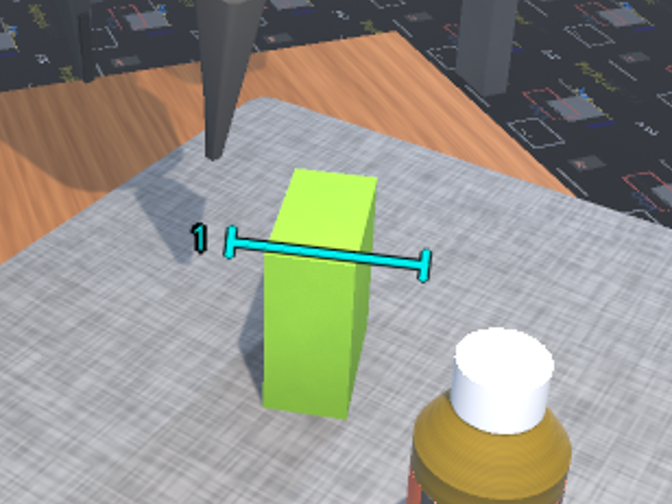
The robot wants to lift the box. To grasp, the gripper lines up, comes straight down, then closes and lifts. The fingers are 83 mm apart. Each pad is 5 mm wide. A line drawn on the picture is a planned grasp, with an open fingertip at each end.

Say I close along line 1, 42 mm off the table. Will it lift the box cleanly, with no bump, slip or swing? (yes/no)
yes
